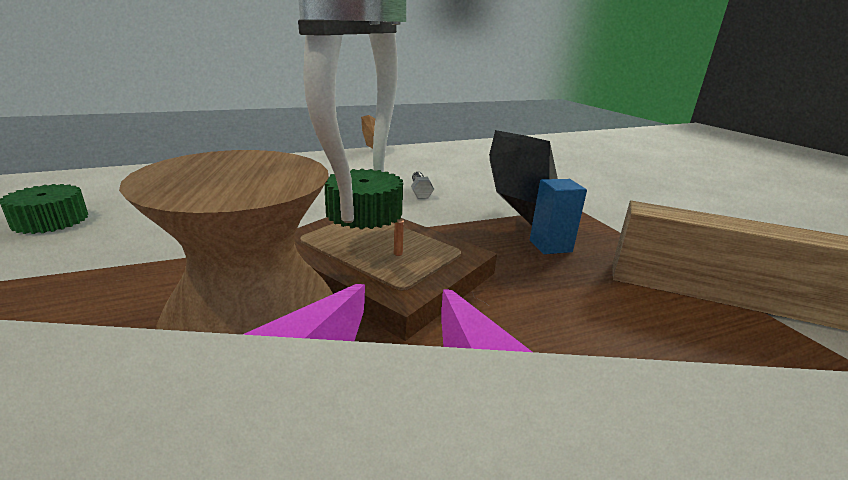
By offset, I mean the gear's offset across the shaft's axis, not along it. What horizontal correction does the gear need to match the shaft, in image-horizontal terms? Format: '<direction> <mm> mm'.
right 21.7 mm
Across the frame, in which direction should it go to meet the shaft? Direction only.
right
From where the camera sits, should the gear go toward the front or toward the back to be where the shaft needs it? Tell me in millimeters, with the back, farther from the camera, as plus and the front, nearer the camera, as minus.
-8.8 mm
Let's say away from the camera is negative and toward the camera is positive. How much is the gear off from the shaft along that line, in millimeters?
-8.8 mm
